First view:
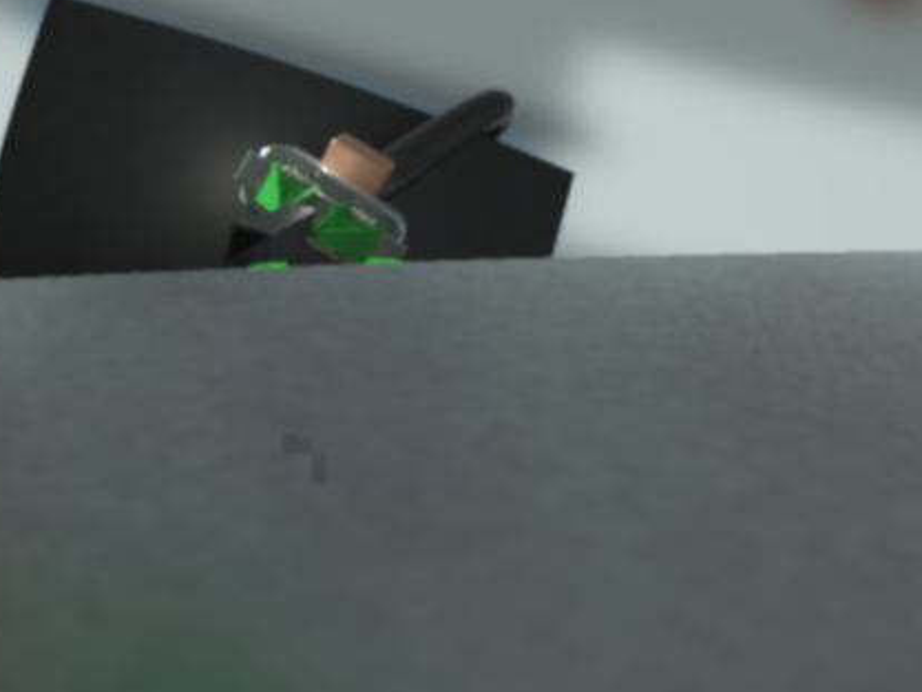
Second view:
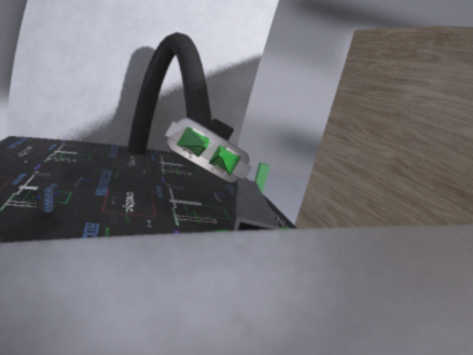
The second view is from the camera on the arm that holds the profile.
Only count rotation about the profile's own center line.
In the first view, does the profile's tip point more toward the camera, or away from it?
toward

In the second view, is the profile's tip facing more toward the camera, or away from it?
away

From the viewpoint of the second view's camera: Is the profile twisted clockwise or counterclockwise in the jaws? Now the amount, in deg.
16 deg clockwise

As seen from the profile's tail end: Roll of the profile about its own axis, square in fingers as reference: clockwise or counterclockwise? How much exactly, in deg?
16 deg clockwise

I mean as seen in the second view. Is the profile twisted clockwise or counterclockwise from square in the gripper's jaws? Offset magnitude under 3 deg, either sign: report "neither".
clockwise

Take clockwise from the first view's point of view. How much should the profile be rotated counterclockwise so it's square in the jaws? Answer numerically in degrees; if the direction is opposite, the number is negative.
-16
